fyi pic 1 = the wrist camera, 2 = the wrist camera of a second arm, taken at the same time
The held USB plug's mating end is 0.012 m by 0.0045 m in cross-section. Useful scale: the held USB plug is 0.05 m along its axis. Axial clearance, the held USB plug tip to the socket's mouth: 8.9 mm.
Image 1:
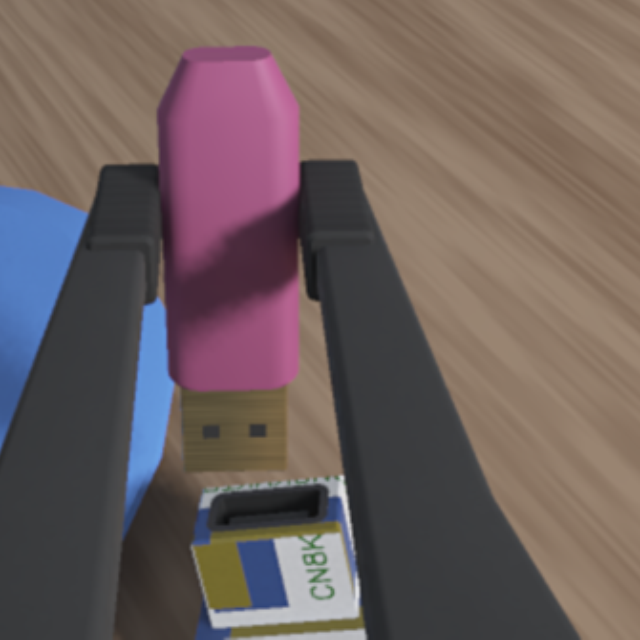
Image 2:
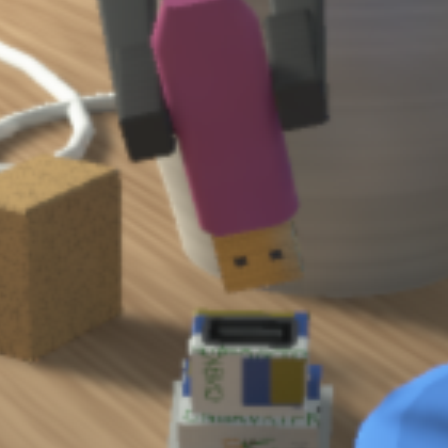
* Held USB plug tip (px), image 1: (235, 460)
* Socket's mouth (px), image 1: (268, 507)
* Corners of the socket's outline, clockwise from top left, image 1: (219, 498), (320, 489), (318, 517), (214, 526)
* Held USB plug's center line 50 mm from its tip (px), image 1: (226, 57)
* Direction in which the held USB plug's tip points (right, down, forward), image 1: [0.02, 0.93, 0.37]
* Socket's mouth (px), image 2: (250, 331)
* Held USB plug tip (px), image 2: (264, 277)
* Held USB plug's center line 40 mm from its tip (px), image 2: (211, 57)
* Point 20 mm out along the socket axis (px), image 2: (249, 228)
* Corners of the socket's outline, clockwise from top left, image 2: (209, 319), (292, 321), (290, 343), (207, 341)
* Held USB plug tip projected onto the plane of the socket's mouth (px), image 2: (264, 322)
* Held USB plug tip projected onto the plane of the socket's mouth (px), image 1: (250, 521)

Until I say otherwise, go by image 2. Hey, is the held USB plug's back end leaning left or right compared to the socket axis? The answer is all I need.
Left

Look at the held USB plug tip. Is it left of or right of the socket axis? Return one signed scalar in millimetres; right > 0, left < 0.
2.1

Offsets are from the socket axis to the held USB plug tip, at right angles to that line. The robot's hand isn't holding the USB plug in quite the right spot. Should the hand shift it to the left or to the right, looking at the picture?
It should shift it to the left.

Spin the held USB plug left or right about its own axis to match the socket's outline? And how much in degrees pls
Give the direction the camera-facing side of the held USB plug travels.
Left, 7°

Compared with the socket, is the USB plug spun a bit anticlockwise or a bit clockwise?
anticlockwise

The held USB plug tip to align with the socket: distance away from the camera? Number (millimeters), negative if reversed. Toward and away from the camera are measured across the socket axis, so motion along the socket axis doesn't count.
-2.1

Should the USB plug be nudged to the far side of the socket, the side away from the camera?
No
